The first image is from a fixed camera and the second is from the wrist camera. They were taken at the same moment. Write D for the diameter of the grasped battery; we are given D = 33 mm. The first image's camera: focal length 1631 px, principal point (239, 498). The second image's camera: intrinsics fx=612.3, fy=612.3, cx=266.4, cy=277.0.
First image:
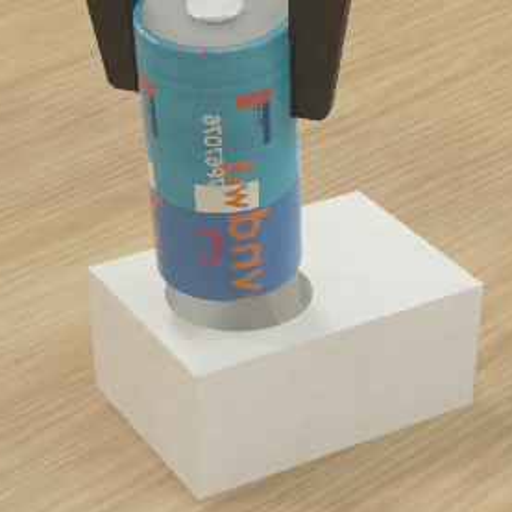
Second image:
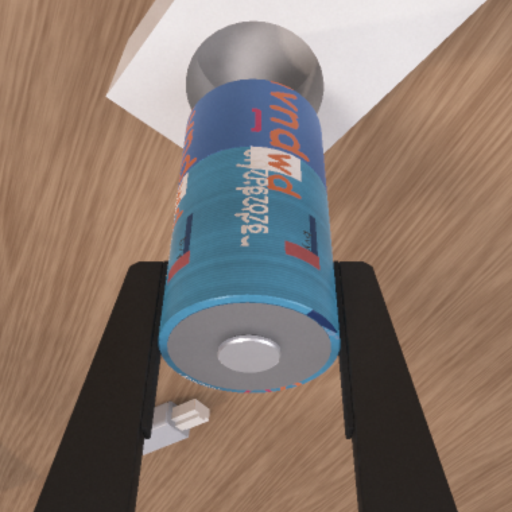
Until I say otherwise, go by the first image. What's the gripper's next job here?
Swing the grasped battery's tail end 2 degrees to the right and 6 degrees away from the viewer, pivoting on its leading end. Shift the grasped battery 2.2 mm to the right and 5.6 mm away from the viewer. Then push it straight in.
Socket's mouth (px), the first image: (238, 291)
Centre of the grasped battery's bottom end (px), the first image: (229, 257)
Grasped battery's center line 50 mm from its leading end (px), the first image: (217, 58)
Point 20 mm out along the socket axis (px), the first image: (238, 215)
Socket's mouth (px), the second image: (254, 90)
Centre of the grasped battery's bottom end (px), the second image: (253, 137)
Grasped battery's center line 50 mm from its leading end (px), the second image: (250, 302)
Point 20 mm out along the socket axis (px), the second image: (253, 132)
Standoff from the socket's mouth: 12.2 mm
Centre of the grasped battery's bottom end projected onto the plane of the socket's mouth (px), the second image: (254, 111)
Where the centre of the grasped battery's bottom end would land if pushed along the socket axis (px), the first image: (229, 304)
